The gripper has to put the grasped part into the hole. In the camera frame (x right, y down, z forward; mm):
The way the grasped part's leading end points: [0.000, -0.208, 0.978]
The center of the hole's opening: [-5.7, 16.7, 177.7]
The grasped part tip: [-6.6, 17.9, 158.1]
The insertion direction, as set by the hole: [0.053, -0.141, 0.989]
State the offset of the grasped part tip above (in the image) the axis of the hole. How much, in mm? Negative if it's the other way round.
2

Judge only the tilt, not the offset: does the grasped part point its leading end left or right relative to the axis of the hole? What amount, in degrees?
3° left

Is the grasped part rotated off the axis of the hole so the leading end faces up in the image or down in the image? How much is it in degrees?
4° up
